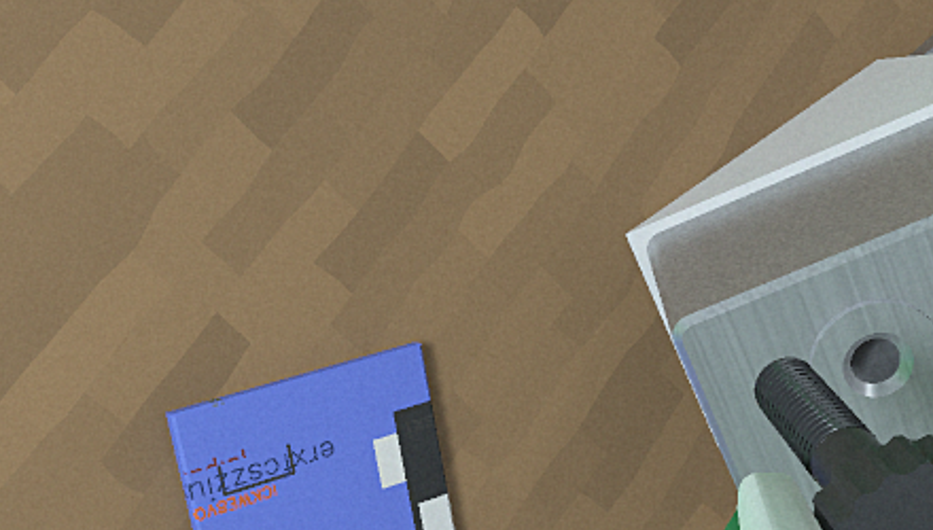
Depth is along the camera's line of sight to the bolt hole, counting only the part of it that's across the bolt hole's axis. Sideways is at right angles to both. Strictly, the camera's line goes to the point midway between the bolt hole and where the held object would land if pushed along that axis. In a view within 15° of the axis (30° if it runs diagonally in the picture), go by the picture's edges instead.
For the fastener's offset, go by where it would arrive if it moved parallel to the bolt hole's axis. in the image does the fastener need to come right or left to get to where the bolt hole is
right
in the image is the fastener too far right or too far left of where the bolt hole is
too far left
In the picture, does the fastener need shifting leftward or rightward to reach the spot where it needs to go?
It needs shifting rightward.
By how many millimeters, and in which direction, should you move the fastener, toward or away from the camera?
36 mm away from the camera
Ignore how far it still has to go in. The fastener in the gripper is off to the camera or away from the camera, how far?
To the camera, 36 mm.
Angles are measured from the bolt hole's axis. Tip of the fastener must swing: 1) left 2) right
2
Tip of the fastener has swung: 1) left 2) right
1
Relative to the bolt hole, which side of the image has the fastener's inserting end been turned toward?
Left
